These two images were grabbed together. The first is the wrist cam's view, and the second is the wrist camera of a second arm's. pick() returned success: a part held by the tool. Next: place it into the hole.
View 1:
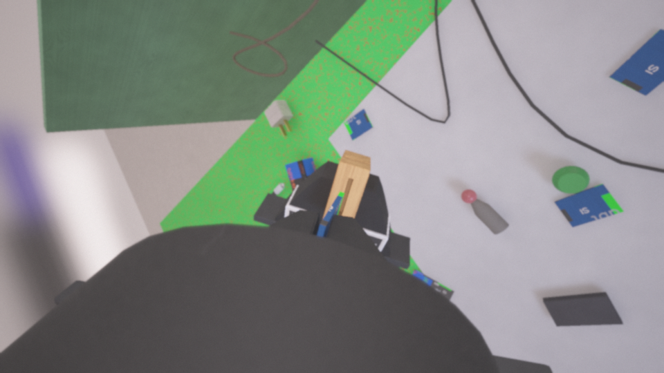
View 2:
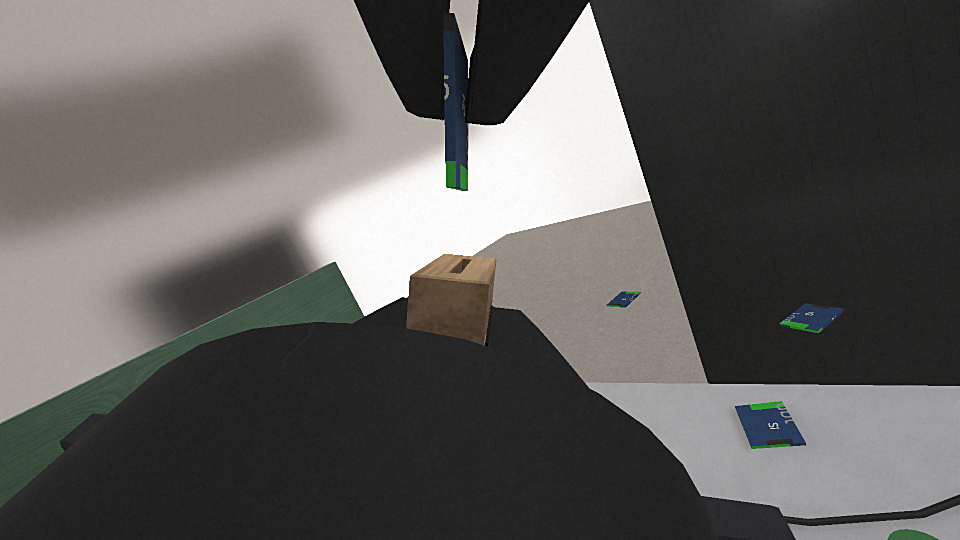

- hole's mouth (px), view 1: (344, 200)
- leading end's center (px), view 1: (335, 215)
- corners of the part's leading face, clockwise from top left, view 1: (340, 191), (344, 192), (330, 238), (326, 237)
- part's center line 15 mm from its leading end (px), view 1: (326, 231)
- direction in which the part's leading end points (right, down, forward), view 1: [0.23, -0.31, 0.92]
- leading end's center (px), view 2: (458, 189)
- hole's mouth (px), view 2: (461, 264)
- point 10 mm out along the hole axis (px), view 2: (465, 223)
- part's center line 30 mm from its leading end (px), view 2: (457, 49)
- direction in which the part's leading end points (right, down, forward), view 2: [0.00, 0.98, 0.18]
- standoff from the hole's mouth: 17.7 mm
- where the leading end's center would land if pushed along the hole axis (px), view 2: (452, 264)
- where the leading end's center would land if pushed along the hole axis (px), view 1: (339, 201)

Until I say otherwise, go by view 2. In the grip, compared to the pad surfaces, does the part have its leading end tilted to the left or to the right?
right

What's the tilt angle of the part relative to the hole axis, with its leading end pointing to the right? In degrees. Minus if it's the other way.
5

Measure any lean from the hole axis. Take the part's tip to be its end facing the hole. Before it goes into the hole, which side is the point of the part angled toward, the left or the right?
It's angled toward the right.

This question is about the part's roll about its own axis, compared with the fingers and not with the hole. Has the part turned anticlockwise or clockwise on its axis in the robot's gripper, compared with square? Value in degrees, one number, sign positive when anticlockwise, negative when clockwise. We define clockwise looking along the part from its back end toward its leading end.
-10

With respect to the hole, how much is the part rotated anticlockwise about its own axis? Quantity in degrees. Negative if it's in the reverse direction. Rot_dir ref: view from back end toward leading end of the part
0

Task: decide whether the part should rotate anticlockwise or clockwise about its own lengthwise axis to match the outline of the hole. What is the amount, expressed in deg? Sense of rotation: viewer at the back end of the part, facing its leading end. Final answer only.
0°

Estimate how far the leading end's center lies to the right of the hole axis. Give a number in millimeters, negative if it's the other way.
-2.2

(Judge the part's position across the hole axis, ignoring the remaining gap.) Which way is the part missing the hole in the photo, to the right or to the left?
It's missing it to the left.

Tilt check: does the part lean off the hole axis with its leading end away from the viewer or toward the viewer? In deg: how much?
away, 1°
